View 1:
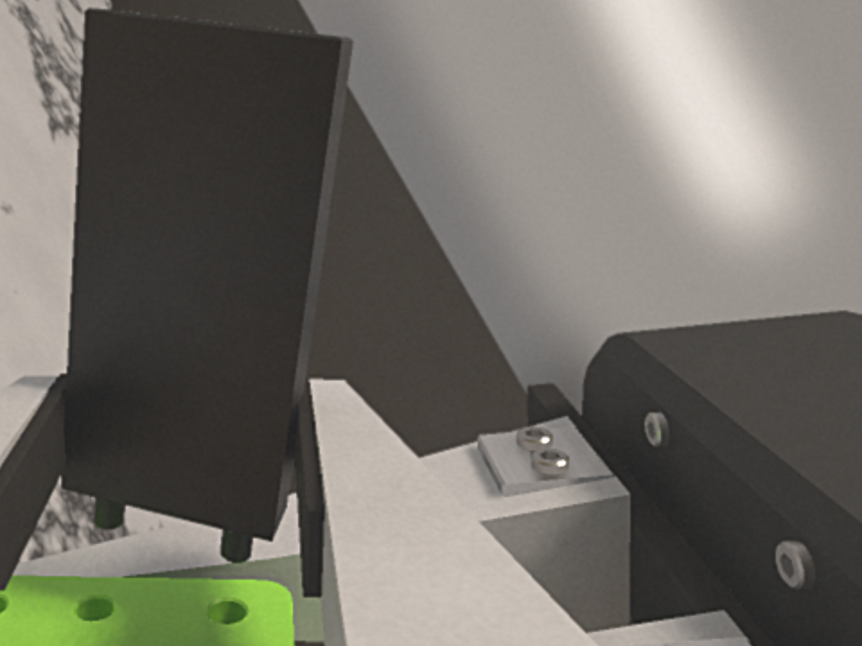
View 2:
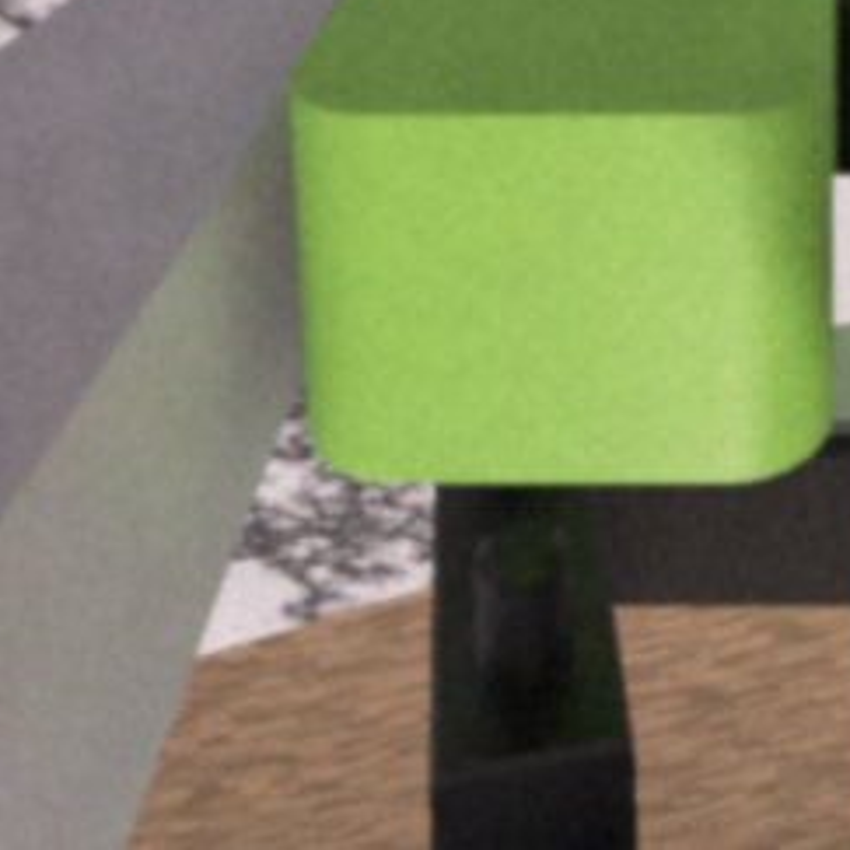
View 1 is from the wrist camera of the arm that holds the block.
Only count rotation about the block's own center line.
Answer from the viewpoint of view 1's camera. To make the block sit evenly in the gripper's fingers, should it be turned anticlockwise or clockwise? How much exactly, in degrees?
Anticlockwise, 13 degrees

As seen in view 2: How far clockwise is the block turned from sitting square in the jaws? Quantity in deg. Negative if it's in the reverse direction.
-13

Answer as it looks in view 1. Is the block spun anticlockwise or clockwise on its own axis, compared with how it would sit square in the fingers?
Clockwise

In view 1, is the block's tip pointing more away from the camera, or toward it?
Away

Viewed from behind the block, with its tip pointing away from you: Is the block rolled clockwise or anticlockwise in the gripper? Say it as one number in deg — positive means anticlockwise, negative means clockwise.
-13
